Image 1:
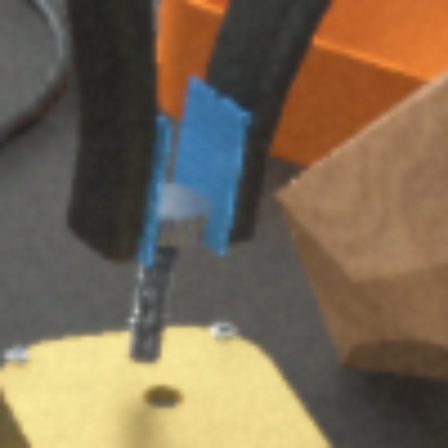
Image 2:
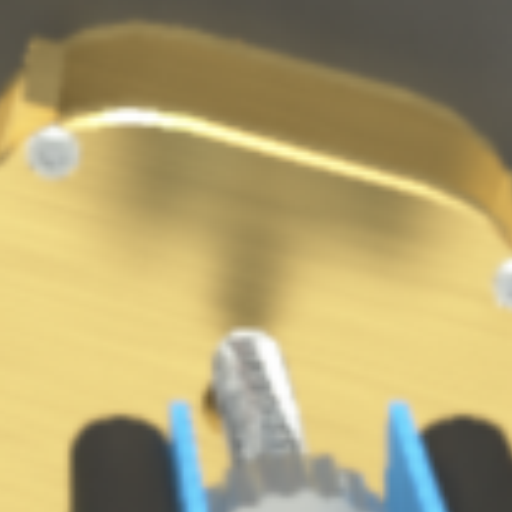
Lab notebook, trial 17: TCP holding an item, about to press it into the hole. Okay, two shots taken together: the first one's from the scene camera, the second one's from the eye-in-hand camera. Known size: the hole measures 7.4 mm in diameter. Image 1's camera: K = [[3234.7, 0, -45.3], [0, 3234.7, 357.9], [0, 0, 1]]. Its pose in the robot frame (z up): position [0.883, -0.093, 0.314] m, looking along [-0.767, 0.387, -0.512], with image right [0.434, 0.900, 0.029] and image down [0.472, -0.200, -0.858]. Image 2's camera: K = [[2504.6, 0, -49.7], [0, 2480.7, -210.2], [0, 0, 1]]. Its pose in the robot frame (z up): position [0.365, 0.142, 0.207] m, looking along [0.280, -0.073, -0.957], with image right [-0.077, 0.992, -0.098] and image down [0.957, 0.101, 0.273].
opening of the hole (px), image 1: (163, 396)
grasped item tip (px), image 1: (143, 357)
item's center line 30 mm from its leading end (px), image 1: (168, 203)
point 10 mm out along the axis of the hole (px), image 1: (167, 347)
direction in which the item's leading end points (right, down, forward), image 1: [-0.11, 0.88, 0.47]
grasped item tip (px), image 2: (247, 361)
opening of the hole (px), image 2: (246, 405)
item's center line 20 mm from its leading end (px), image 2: (278, 498)
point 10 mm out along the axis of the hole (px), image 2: (248, 469)
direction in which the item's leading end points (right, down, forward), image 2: [0.00, -0.28, 0.96]
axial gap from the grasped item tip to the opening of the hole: 4.6 mm
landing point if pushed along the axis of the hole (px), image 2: (246, 334)
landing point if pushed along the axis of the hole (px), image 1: (141, 379)
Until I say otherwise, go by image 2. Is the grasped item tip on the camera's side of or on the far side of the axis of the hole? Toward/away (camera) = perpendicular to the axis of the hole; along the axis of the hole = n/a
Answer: camera's side
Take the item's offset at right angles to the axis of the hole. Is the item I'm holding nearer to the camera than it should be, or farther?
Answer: It's nearer than it should be.
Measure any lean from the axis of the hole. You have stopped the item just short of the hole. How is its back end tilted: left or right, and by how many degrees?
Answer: Right, 6°
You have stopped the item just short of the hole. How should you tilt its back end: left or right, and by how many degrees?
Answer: Left, 6°
